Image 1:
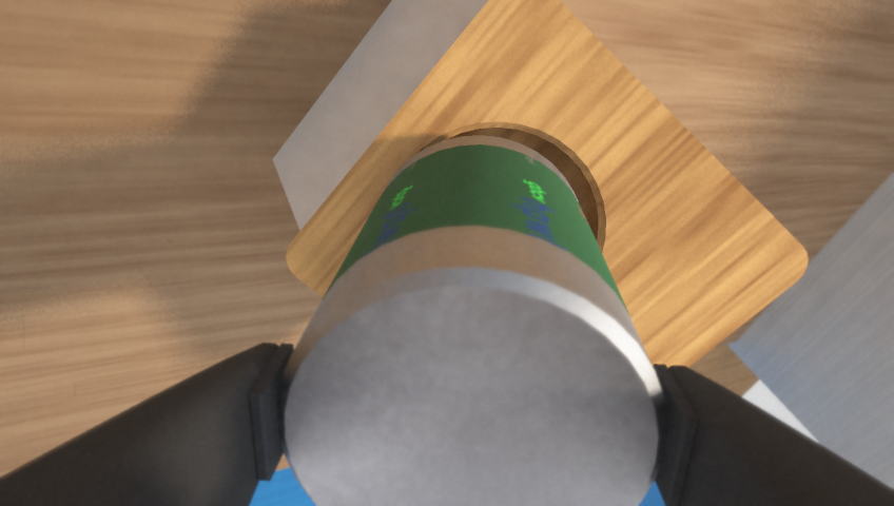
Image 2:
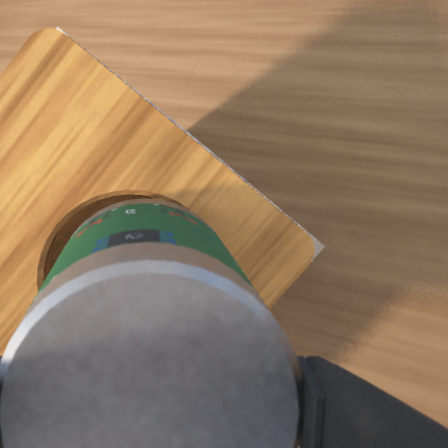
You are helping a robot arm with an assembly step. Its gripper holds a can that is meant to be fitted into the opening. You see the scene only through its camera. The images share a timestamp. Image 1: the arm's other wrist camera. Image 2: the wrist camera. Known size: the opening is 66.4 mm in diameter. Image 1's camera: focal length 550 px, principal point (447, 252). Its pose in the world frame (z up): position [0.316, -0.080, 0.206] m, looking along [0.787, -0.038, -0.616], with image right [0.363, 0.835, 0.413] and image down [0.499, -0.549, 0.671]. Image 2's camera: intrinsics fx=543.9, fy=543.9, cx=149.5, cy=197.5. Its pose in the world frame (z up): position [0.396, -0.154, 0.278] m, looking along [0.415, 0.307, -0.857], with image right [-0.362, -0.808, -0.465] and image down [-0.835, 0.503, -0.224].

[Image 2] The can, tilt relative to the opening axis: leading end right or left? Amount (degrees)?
1 degree left

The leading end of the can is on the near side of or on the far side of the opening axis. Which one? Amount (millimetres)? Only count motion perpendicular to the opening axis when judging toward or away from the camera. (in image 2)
0.4 mm to the near side

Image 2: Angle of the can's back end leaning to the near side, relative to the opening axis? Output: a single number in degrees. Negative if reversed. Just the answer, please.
3

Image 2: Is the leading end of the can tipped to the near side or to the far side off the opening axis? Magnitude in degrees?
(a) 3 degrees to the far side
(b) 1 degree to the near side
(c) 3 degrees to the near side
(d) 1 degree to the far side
a

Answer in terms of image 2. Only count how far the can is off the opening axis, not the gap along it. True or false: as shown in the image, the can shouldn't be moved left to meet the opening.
False

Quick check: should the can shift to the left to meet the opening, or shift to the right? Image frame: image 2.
It should shift to the left.
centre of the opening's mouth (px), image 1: (493, 234)
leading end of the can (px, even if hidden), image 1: (477, 236)
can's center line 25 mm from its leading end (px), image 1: (475, 272)
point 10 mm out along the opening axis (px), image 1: (494, 245)
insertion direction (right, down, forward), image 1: [0.05, -0.37, 0.93]
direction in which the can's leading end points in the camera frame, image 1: [0.07, -0.41, 0.91]
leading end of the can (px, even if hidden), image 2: (144, 284)
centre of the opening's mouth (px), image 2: (131, 282)
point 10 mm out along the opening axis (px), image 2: (130, 292)
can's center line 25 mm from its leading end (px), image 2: (145, 307)
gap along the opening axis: 2.7 mm
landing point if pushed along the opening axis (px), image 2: (144, 282)
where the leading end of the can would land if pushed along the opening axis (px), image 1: (477, 234)
